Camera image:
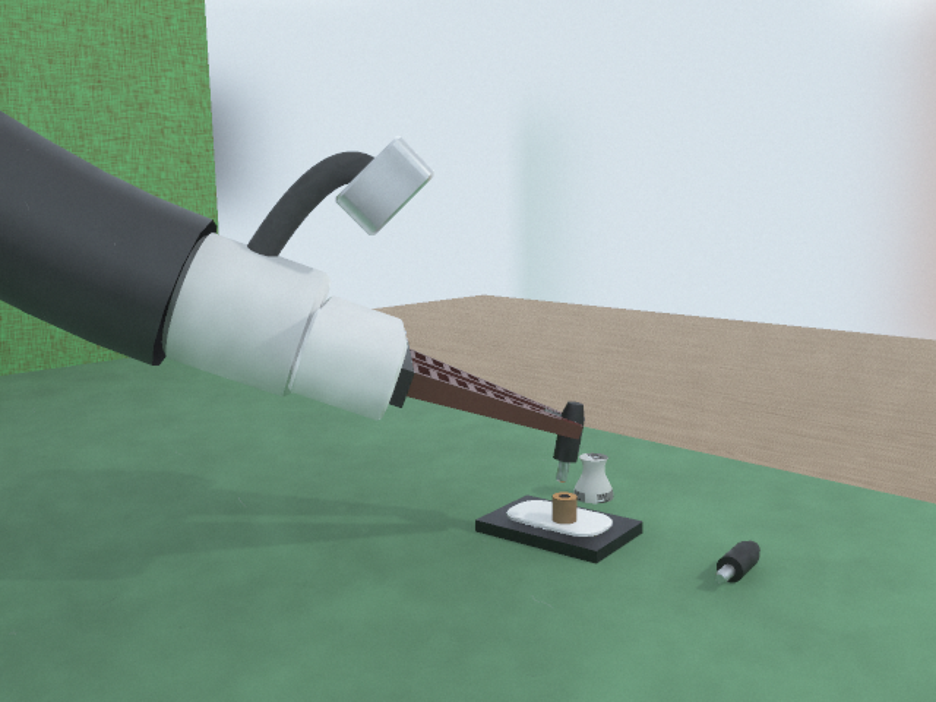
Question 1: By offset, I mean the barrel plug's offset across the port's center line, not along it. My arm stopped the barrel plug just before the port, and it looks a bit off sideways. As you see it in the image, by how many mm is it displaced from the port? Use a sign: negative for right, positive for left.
+1.8 mm

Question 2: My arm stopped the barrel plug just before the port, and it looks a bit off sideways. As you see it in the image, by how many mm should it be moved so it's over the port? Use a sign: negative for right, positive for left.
-1.8 mm

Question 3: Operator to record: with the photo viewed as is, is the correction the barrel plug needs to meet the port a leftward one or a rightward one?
Rightward

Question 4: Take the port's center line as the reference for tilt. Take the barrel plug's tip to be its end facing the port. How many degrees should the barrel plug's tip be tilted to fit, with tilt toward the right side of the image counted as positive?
10°

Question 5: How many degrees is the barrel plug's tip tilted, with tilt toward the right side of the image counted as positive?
-10°

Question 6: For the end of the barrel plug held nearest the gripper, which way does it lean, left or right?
right
